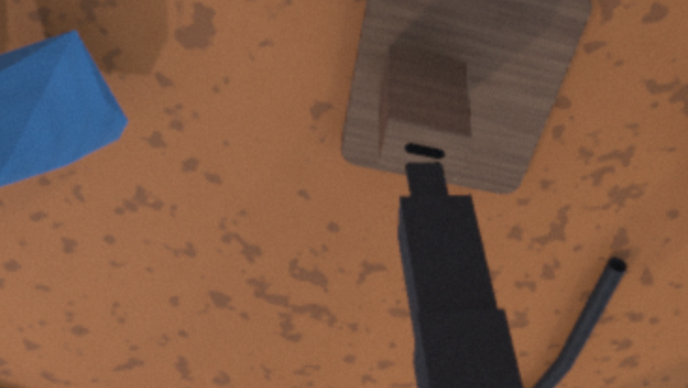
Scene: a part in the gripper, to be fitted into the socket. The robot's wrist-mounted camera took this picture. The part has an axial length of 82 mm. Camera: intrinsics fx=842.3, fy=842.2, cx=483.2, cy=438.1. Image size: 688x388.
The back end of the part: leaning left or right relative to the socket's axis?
right
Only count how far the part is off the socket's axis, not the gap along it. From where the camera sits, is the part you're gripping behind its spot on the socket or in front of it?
In front
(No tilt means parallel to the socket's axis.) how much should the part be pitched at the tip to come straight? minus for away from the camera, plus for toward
-1.7°
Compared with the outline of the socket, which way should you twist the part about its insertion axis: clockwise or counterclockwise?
Twist it clockwise.
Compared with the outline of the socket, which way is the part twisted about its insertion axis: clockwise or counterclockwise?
It's twisted counterclockwise.
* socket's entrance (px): (424, 151)
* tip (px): (423, 165)
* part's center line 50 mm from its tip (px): (461, 355)
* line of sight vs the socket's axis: 37.7 deg
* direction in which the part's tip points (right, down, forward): [-0.17, -0.84, 0.52]
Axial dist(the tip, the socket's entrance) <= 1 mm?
no
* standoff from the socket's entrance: 7.1 mm
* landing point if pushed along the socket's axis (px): (423, 143)
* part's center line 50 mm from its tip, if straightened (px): (428, 352)
